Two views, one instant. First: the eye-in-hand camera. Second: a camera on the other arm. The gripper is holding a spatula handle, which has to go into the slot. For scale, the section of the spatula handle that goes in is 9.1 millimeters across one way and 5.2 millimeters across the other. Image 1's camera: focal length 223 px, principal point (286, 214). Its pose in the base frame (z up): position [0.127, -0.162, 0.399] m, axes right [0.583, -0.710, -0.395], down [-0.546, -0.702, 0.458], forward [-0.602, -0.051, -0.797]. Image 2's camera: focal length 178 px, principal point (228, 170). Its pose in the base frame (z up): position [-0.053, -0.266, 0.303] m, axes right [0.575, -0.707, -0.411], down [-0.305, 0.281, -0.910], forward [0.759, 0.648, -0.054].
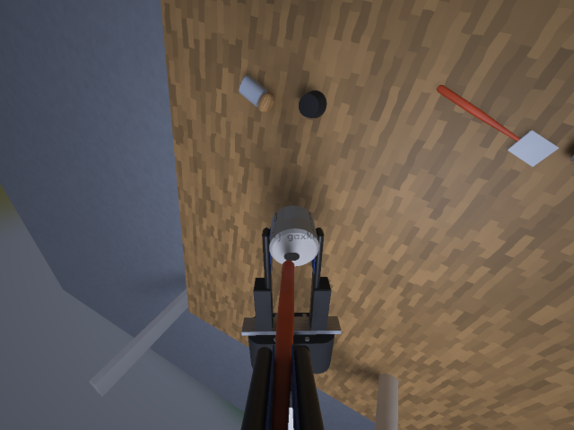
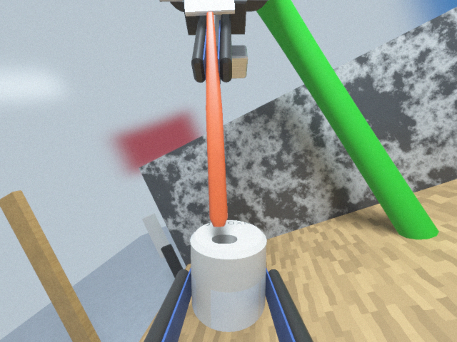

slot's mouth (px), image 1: (291, 256)
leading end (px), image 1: (288, 262)
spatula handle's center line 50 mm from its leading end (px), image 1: (286, 305)
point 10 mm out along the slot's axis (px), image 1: (292, 265)
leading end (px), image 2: (219, 226)
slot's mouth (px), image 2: (224, 239)
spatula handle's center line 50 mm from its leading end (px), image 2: (214, 130)
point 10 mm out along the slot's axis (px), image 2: (224, 219)
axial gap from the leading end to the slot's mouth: 6.4 mm
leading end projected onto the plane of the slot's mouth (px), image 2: (219, 238)
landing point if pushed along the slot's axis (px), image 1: (288, 256)
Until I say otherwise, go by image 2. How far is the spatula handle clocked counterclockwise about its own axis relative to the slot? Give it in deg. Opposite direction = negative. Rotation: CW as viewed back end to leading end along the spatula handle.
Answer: 0
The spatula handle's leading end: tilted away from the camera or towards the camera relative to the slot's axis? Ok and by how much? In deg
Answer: towards, 16°
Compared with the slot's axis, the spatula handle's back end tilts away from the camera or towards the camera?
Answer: away
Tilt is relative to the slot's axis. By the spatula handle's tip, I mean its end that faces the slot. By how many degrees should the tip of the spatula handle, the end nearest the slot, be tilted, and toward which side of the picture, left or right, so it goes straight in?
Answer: 2° to the left
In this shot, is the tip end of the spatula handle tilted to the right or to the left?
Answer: It's tilted to the right.
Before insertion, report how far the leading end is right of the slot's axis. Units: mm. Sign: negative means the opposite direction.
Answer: -2.7
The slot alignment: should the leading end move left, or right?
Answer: right
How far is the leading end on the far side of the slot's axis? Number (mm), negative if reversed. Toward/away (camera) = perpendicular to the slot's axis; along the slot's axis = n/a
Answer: 0.4
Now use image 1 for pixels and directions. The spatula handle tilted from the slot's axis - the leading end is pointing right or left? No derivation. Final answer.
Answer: right
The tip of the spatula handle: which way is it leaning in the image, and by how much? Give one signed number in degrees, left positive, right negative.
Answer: -2°
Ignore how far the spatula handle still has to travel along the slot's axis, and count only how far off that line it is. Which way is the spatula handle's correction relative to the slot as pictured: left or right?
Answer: Right
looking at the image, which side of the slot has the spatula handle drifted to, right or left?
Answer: left
